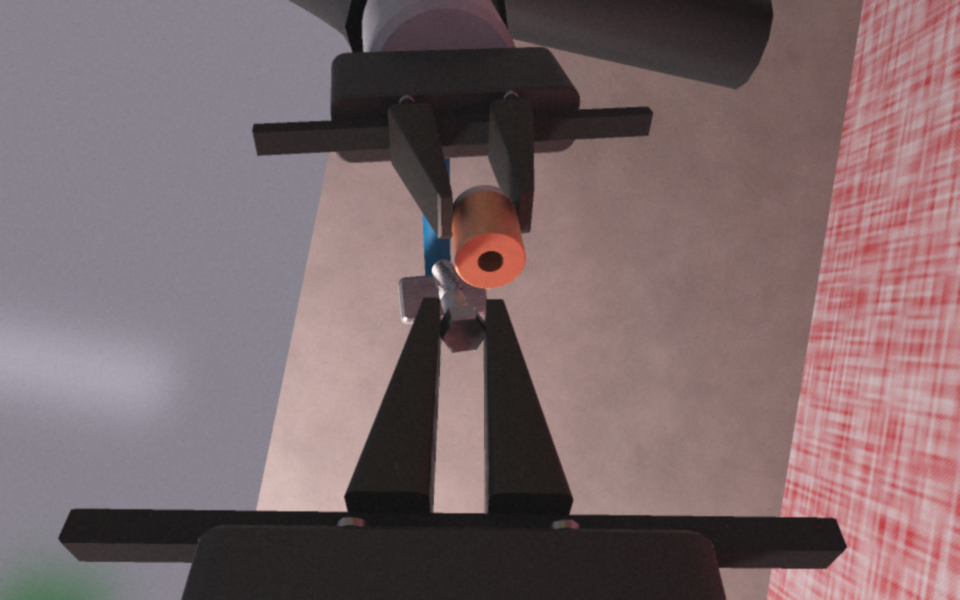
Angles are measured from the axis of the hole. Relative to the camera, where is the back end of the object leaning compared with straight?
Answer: Toward the camera
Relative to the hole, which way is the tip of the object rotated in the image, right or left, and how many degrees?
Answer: Left, 8 degrees
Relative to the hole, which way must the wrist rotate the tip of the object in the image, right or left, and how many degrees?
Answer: Right, 8 degrees
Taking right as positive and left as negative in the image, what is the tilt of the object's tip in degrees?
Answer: -8°
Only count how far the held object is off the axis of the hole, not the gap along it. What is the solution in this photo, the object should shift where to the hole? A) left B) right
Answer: B
